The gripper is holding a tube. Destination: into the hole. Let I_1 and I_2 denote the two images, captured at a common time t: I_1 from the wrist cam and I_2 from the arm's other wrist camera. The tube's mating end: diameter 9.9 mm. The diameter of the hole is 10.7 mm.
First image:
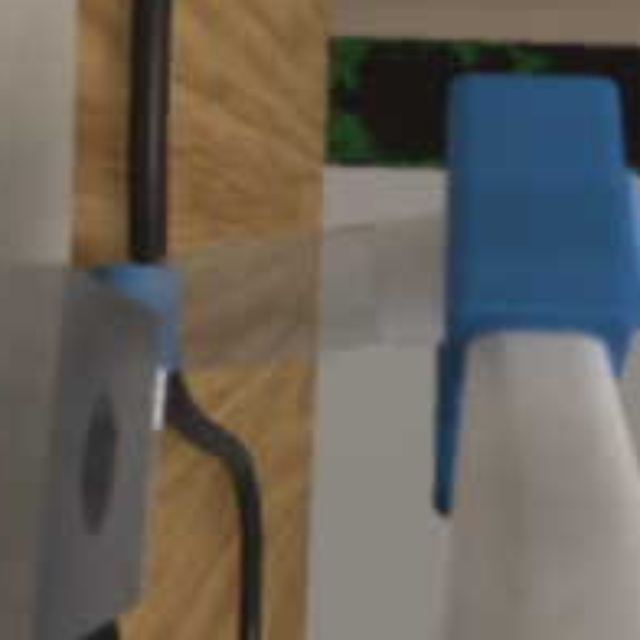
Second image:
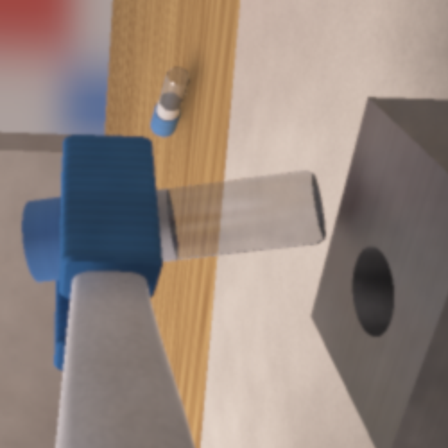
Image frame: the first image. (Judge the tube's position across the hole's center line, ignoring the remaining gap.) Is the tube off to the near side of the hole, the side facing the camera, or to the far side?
far

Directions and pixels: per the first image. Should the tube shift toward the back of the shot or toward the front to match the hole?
Toward the front

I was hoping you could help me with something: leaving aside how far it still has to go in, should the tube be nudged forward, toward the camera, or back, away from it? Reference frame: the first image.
forward

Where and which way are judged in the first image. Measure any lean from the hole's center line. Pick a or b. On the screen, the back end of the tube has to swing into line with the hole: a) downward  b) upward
a

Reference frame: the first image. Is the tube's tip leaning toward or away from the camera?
It's leaning away from the camera.

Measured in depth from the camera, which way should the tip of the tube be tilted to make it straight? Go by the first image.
Toward the camera

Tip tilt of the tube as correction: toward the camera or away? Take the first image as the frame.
As correction, the tip should be tilted 15.8° toward the camera.

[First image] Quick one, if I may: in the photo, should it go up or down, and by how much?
Down, 11.6 mm

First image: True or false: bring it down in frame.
True
